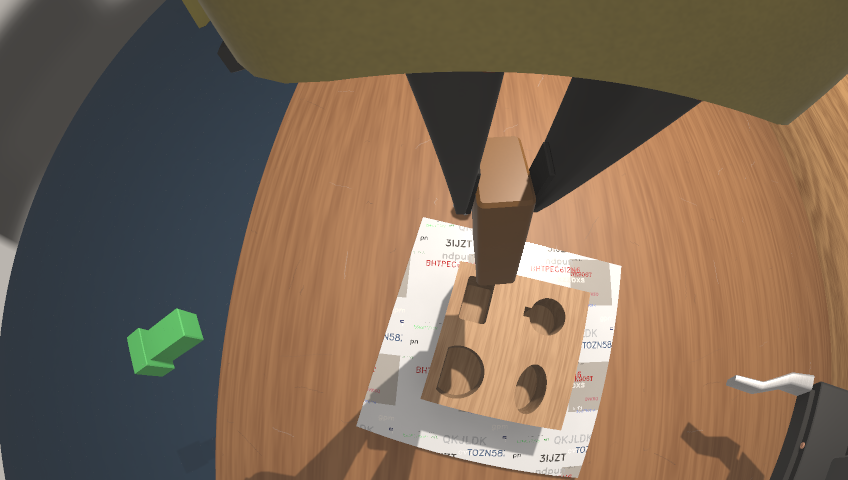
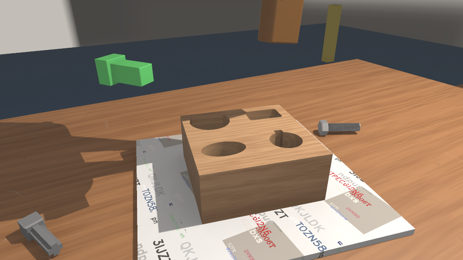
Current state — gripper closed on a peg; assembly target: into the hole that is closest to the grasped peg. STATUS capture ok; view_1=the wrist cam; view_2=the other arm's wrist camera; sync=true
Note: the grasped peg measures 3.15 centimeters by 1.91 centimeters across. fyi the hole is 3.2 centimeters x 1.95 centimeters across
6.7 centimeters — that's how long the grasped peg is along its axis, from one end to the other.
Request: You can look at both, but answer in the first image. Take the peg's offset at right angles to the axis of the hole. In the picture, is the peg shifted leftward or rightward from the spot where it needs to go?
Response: It's shifted rightward.
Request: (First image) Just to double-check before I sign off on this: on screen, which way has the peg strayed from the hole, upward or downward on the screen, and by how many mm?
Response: Upward, 8.9 mm
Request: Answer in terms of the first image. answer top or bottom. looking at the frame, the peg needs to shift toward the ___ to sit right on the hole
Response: bottom
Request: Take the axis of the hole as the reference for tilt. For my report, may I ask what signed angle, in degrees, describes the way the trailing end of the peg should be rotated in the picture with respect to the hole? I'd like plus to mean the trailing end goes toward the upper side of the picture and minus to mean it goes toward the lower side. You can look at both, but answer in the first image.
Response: -7.8°
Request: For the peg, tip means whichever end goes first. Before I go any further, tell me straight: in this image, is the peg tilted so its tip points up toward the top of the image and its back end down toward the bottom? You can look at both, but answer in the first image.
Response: No
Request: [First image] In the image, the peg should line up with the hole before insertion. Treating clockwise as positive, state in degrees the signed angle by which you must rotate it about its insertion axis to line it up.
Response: +17.7°
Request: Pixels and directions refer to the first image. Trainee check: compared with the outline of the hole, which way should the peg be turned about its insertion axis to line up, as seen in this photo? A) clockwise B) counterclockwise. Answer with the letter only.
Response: A
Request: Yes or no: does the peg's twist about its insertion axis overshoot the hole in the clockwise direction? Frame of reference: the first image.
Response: No
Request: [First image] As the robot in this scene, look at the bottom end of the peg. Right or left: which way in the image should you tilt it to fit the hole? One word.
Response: left
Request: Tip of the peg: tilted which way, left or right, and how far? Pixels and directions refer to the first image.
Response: 3.3° to the right
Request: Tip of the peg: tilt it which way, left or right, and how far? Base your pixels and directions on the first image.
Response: 3.3° to the left
